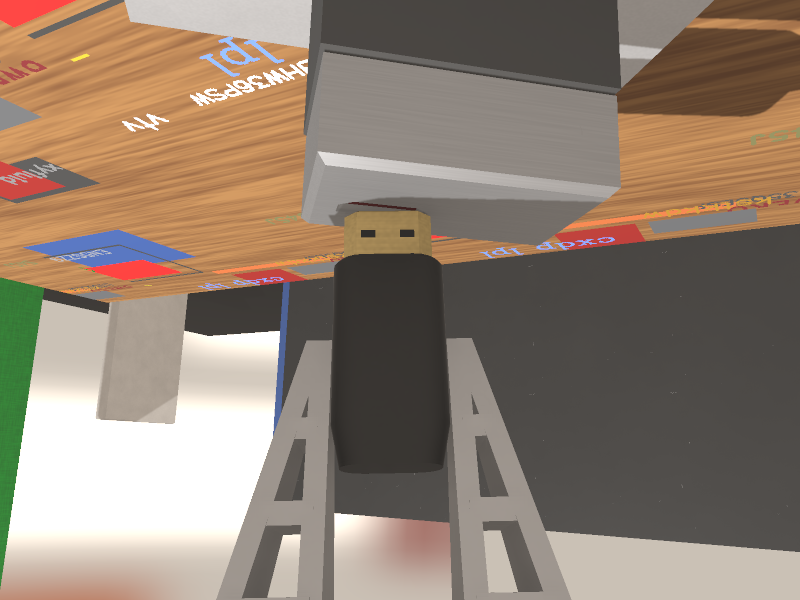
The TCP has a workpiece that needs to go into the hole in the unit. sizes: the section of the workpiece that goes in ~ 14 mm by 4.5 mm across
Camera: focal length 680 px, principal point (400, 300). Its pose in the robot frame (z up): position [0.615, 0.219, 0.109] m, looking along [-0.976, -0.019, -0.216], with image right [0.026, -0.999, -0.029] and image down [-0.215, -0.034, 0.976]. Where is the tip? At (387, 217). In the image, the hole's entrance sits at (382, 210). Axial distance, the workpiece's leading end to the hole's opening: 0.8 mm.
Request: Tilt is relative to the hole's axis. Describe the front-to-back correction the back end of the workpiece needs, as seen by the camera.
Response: Leaning away from the camera
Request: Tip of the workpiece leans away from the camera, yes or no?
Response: Yes
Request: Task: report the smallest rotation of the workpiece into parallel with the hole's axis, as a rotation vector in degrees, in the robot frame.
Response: [-3, -11, 0]
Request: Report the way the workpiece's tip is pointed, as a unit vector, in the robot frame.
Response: [-0.19, 0.04, -0.98]
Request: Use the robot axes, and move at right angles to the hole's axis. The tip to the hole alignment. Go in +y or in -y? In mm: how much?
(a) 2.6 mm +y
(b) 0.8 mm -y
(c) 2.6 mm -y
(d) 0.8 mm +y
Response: d
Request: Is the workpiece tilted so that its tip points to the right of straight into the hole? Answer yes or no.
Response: no
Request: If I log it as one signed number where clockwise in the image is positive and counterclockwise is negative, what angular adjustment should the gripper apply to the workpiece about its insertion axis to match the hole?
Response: 12°
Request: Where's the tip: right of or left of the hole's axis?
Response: right
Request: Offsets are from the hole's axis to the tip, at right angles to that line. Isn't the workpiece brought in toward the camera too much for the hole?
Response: No
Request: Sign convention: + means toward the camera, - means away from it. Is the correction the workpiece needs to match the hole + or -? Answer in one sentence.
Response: The correction is +.
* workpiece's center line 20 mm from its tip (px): (389, 331)
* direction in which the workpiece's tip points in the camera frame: [-0.02, -0.92, 0.40]
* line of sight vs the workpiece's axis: 60°
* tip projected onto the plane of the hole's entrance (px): (387, 212)
